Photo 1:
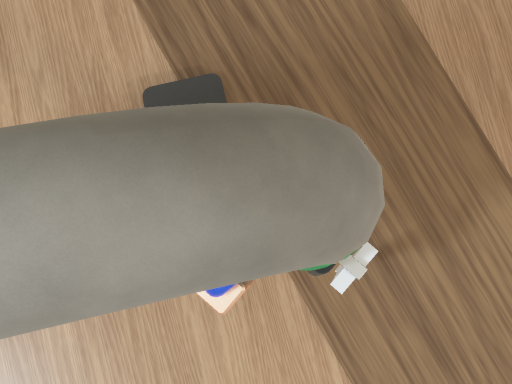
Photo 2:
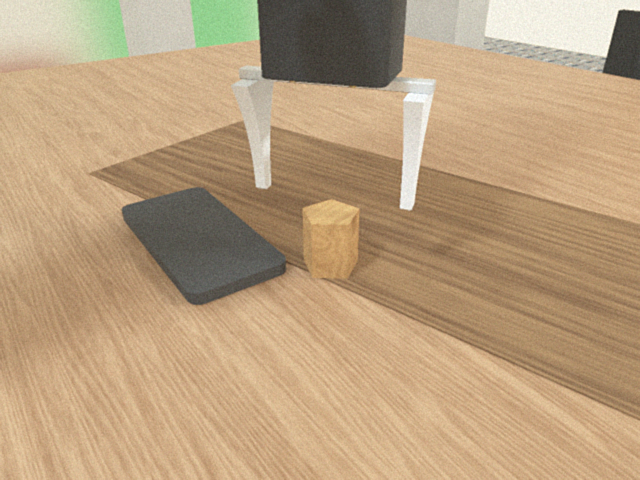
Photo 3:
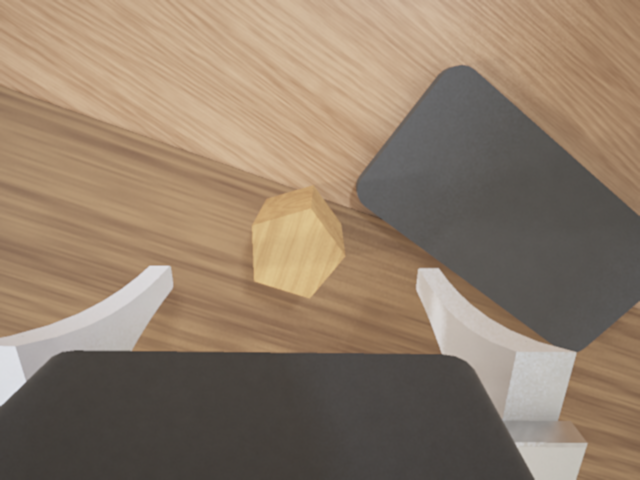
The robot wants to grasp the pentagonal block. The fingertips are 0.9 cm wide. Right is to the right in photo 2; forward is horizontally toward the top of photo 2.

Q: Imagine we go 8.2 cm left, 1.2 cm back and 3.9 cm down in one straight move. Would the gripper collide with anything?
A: Yes.
